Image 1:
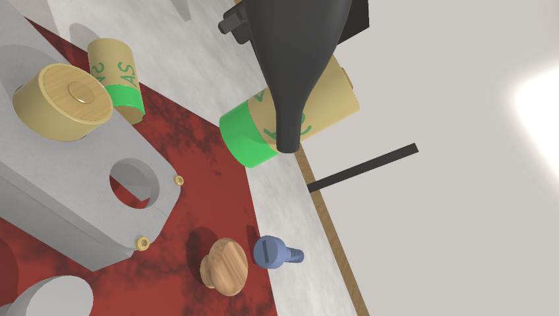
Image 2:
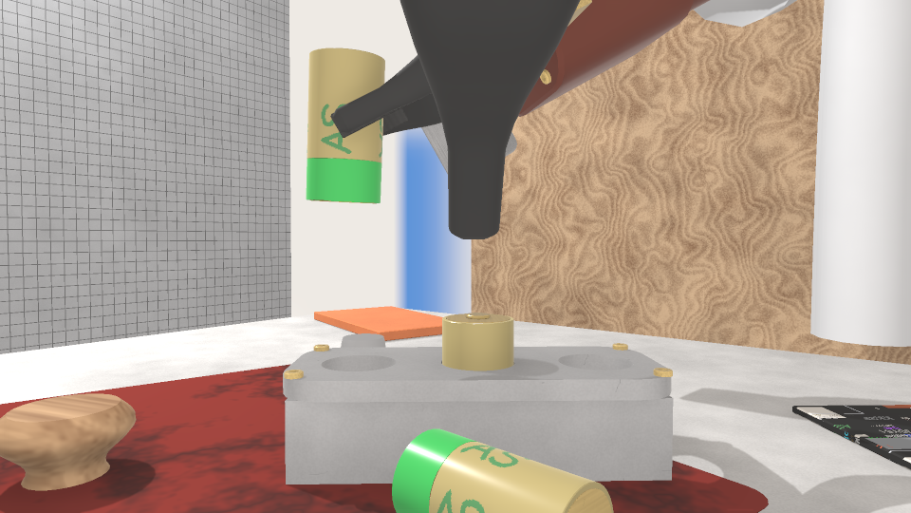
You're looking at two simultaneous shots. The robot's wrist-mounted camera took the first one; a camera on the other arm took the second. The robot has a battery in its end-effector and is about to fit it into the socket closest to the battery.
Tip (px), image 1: [238, 141]
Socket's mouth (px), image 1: [136, 182]
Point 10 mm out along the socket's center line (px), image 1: [151, 175]
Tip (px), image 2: [343, 202]
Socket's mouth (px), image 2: [359, 362]
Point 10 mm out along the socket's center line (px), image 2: [358, 335]
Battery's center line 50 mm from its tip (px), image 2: [347, 57]
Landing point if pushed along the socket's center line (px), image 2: [344, 363]
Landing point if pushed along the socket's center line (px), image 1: [145, 188]
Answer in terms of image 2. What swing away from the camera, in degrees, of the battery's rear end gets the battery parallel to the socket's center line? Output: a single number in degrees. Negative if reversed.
+3.8
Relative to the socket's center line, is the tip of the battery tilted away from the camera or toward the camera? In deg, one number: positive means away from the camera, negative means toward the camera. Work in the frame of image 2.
+3.8
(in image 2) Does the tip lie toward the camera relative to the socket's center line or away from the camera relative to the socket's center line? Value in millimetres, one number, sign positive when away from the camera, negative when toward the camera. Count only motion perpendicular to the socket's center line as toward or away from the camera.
-0.3
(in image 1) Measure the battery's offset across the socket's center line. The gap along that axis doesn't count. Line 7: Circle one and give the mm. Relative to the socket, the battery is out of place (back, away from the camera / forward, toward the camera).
Back, away from the camera, 2.9 mm
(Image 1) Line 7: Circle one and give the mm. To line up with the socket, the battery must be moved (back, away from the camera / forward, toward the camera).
Forward, toward the camera, 2.9 mm
